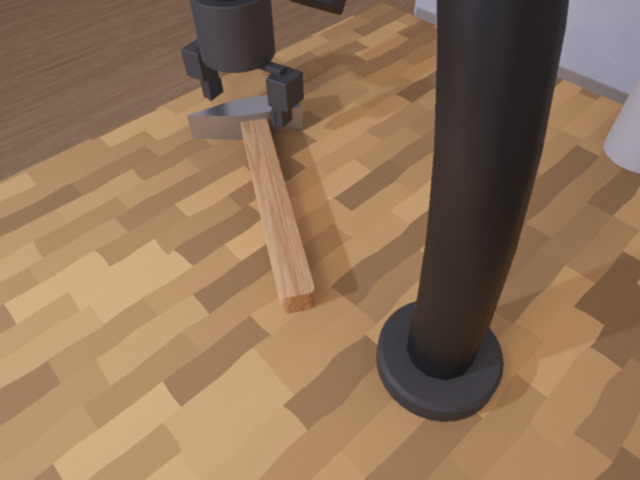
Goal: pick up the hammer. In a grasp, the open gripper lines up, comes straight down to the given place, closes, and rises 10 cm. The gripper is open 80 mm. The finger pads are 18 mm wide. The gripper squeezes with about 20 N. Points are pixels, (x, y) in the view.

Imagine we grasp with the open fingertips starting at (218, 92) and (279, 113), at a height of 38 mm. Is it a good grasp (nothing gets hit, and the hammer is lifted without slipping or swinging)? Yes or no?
No
